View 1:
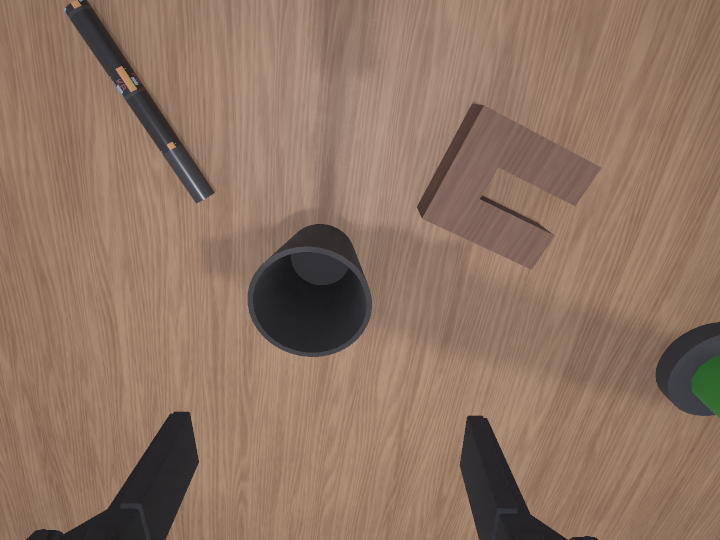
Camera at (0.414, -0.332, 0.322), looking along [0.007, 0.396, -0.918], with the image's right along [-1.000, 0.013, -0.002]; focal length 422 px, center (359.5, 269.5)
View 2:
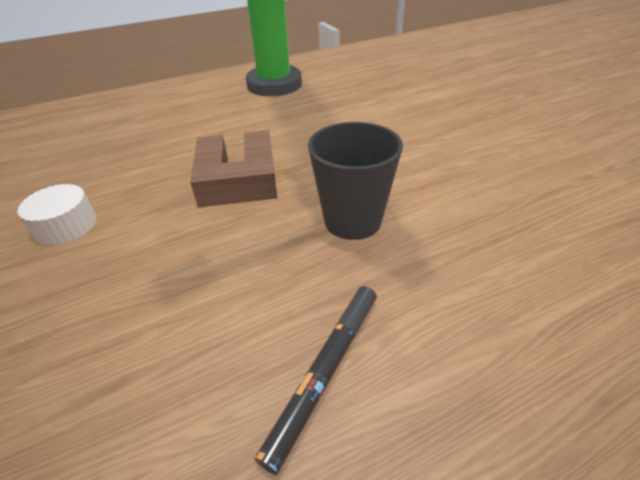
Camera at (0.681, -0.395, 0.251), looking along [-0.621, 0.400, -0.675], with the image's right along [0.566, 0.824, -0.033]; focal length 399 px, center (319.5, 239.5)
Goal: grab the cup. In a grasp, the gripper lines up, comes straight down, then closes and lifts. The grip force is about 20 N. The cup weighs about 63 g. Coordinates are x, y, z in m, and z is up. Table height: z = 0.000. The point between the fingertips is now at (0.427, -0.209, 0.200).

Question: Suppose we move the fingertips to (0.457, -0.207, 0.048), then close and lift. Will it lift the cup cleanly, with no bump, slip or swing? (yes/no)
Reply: yes

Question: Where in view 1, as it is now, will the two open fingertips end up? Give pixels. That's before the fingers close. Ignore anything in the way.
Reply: (230, 278) and (373, 280)

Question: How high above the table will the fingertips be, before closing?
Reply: 0.048 m
